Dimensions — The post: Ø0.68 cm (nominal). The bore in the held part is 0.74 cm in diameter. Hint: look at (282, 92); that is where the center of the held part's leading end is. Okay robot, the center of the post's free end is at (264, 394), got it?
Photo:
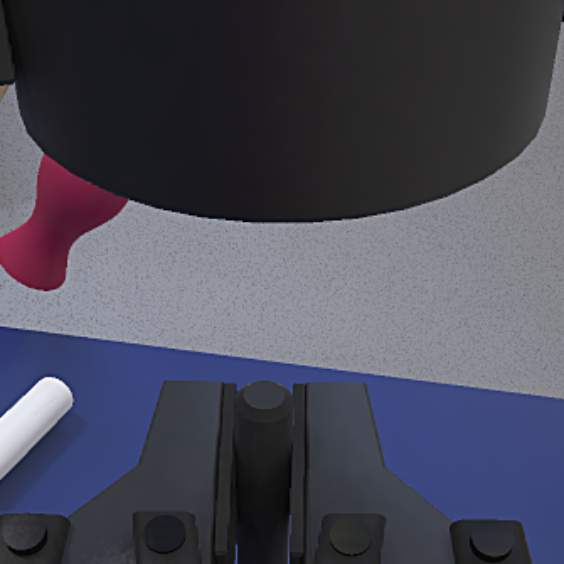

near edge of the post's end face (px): (264, 409)

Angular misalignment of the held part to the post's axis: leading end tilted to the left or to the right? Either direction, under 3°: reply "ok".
ok
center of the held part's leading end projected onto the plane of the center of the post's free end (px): (276, 405)
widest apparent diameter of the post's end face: 41 px
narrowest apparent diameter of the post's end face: 29 px

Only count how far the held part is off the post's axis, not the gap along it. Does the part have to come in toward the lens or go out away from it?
out

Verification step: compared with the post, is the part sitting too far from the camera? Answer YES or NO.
NO
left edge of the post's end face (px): (243, 394)
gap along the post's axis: 38 mm

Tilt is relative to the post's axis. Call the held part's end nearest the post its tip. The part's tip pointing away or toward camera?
toward

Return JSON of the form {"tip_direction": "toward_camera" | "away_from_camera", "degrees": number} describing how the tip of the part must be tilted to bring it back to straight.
{"tip_direction": "away_from_camera", "degrees": 4}
